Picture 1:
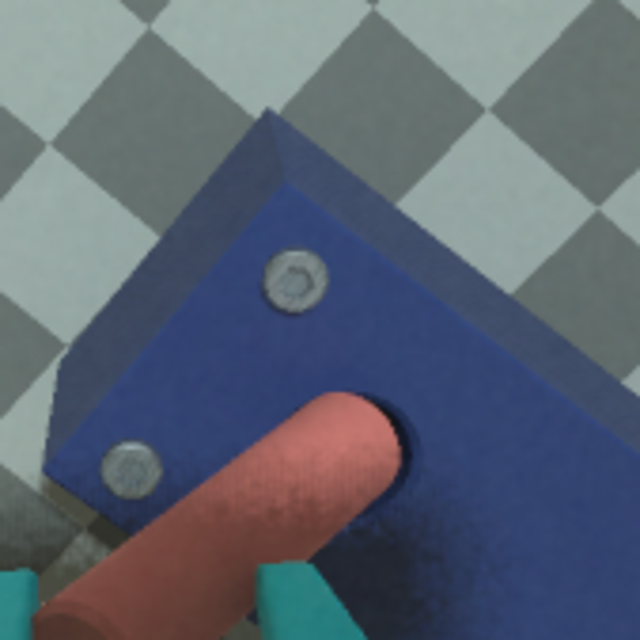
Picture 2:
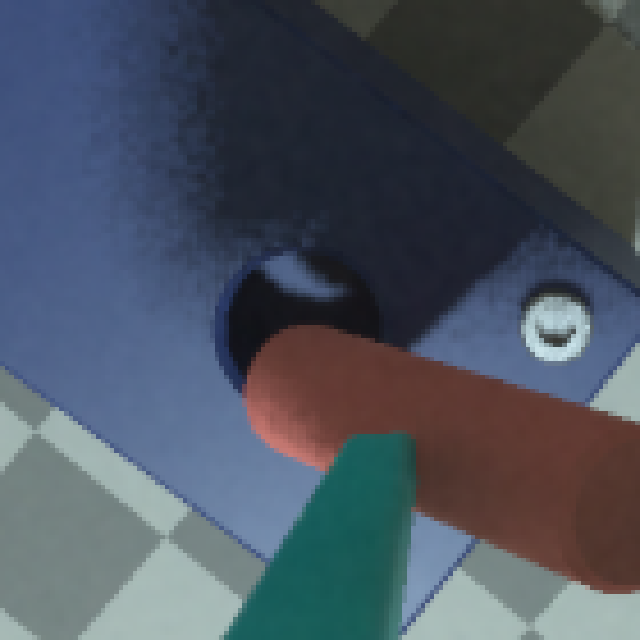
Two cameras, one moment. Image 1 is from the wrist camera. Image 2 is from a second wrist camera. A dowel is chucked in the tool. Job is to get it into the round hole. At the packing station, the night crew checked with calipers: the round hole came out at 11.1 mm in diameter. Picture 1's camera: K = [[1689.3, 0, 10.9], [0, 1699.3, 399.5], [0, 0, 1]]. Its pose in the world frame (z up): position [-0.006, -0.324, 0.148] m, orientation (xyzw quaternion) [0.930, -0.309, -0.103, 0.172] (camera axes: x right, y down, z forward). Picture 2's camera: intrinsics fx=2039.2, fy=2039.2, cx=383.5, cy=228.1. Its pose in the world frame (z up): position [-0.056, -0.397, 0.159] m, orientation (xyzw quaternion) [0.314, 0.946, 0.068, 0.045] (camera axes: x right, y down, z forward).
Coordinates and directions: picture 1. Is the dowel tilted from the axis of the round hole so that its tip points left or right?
right
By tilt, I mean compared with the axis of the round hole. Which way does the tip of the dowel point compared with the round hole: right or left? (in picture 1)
Right
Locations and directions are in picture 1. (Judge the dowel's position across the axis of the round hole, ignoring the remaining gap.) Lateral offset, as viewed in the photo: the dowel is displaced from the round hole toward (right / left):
Right
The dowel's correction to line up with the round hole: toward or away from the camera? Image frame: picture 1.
Away
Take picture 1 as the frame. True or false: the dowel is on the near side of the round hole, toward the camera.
True
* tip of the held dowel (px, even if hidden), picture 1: (350, 443)
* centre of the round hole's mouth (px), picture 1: (345, 462)
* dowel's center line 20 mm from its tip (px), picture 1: (225, 546)
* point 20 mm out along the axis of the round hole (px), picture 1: (371, 578)
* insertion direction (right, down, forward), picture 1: [0.09, -0.38, 0.92]
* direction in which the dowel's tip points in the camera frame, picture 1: [0.59, -0.35, 0.72]
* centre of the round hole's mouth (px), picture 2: (302, 332)
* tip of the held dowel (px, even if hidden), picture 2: (300, 388)
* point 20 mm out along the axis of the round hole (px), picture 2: (276, 401)
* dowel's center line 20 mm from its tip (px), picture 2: (450, 443)
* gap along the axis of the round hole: 3.3 mm
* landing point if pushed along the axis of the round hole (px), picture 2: (304, 377)
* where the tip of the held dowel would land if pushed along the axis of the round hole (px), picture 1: (346, 426)
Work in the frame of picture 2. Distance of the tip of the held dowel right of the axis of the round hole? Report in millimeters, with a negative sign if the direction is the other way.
0.1
